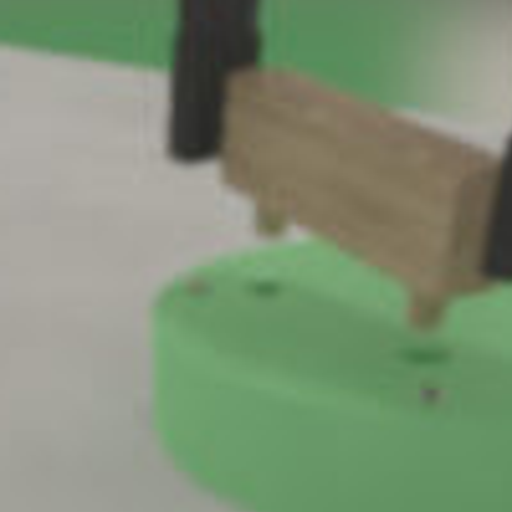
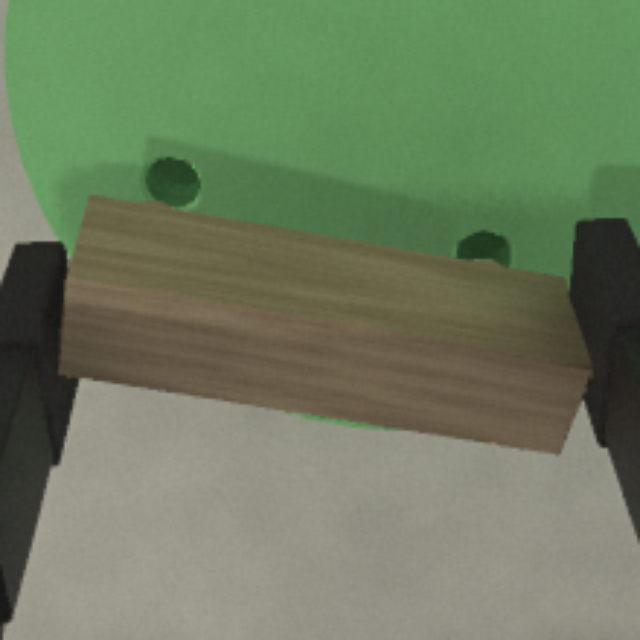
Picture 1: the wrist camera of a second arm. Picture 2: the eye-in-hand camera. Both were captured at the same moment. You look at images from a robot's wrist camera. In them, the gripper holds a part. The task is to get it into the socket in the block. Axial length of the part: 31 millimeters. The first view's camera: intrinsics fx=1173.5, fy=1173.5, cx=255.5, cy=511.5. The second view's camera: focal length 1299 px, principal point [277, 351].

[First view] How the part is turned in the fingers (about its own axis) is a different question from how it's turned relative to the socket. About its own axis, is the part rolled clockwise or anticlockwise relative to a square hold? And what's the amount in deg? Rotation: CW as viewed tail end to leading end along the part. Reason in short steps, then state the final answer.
Across its leading end, its midline runs from [326, 278] to [354, 273]
Square in the fingers, that would run from [329, 280] to [351, 272]
So it's rolled about 14° clockwise
=> clockwise, 14°
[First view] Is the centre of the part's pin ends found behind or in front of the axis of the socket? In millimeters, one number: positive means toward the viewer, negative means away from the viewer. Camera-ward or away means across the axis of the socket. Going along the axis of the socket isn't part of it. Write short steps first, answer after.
The first view: leading end at [340, 276], socket at [340, 318]
The second view: leading end at [319, 249], socket at [327, 221]
Let g be the gap along the axis, d the offset away from the first view's camera, and s the offset to the right in the first view
s ≈ -0.2 mm
In the first view it looks 8.1 mm out along the axis: 0.95 g + 0.32 d = 8.1
In the second view it looks -0.4 mm across the axis (right is positive): -0.75 d + 0.66 s = -0.4
Solving: g = 8.4 mm, d = 0.4 mm
=> -0.4
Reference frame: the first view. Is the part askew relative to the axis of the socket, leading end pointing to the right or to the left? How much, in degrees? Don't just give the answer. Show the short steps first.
Leading end at [340, 276]
30 mm back along its center line: [363, 117]
If it were straight, that would be at [347, 113]
The difference has a component of 16.3 px to the right
At about 5.59 px/mm, that's 16.3 / 5.59 = 2.9 mm
Its tail end leans asin(2.9 / 30) = 6° that way, so its leading end points to the left
=> left, 6°
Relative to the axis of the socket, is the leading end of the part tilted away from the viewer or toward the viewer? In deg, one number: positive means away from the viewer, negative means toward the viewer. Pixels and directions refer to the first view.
4
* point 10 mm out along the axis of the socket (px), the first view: [342, 268]
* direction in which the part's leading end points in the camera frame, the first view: [-0.10, 0.84, 0.54]
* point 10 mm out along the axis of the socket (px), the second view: [321, 255]
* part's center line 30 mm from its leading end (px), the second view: [324, 369]
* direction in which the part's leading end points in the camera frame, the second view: [0.01, -0.56, 0.83]
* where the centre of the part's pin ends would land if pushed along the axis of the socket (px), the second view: [325, 221]
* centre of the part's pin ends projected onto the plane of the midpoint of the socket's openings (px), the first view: [339, 318]
